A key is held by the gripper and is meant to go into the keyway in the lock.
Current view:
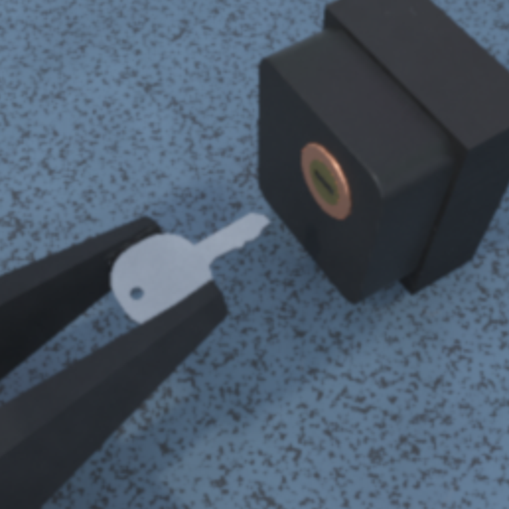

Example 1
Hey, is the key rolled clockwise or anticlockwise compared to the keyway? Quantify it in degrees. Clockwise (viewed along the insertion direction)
Unclear from this view: somewhere between 23° clockwise and 9° anticlockwise. A closer look or another angle would help.
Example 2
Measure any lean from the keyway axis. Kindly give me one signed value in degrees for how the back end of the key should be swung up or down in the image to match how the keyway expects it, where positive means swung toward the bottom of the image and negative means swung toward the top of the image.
-2°
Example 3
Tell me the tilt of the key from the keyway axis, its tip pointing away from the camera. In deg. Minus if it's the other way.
-4
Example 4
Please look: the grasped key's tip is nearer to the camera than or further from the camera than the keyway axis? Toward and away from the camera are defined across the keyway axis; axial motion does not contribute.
further
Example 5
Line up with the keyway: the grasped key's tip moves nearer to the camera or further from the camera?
nearer
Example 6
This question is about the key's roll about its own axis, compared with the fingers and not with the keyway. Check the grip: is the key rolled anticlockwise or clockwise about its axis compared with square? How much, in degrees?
Unclear from this view: probably between 20° clockwise and 11° anticlockwise. I'd look again from closer, or from another side.
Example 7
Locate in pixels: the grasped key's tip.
(267, 220)
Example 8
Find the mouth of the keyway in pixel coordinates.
(324, 182)
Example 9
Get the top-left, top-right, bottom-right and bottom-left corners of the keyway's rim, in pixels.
(315, 168), (334, 190), (333, 196), (314, 175)
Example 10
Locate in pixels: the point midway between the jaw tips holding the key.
(188, 262)
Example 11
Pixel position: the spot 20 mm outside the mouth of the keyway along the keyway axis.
(267, 212)
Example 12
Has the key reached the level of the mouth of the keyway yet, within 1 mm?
no
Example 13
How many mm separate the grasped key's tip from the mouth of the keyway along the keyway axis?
18.8 mm
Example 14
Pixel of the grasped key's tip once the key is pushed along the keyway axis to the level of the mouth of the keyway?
(319, 193)
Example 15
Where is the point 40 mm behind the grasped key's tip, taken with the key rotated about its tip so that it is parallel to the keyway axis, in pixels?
(149, 283)
